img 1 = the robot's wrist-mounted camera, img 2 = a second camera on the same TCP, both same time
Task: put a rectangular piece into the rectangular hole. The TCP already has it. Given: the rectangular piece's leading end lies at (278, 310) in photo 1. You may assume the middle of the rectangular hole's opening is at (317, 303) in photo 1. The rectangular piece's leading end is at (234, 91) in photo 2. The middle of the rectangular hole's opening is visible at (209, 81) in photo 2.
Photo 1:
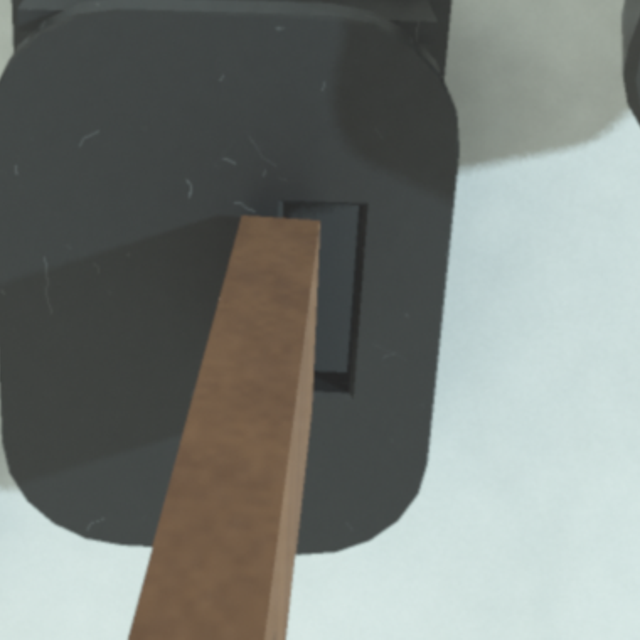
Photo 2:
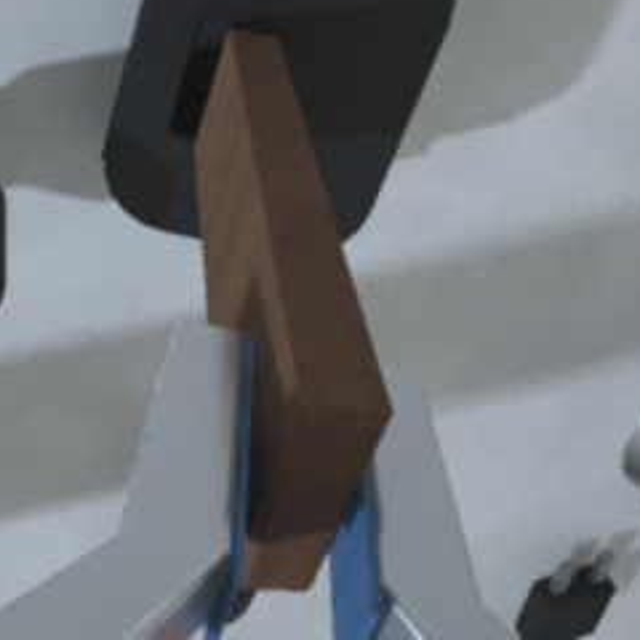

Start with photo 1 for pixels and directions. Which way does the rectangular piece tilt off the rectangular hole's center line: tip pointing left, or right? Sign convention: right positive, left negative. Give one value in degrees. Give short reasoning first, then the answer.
Tip at (278, 310)
50 mm back along its center line: (233, 567)
If it were straight, that would be at (281, 572)
The difference has a component of 48.2 px left
At about 10.5 px/mm, that's 48.2 / 10.5 = 4.6 mm
Its back end leans asin(4.6 / 50) = 5° that way, so its tip points right
=> 5

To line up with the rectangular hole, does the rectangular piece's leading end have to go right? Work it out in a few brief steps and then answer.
Tip at (278, 310), rectangular hole at (317, 303)
Gap along the axis ≈ 2.1 mm
Pushed straight in, it lands at (278, 303)
Its miss has a component of 38.8 px left
Scale that way ≈ 7.5 px/mm
Offset = 38.8 / 7.5 = 5.2 mm
=> yes

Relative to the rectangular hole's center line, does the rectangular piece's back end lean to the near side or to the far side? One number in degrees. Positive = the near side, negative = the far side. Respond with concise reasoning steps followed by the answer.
If it were straight, the rectangular piece would be seen about 30° from end-on
It's seen about 30° from end-on
Its back end leans 30 - 30 = 0°
=> 0
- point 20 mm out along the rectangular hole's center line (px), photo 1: (323, 385)
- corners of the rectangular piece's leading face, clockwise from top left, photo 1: (252, 220), (310, 224), (303, 396), (248, 391)
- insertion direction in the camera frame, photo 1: [0.06, -0.37, 0.93]
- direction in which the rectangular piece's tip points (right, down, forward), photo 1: [0.16, -0.36, 0.92]
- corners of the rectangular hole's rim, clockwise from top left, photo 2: (203, 14), (253, 27), (215, 144), (168, 133)
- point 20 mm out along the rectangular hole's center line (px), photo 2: (206, 133)
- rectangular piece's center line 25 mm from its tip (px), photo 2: (247, 163)
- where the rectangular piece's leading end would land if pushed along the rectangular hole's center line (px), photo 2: (234, 86)

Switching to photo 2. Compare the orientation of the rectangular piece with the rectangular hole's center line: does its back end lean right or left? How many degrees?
5° right

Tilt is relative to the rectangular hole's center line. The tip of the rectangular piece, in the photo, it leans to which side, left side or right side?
left
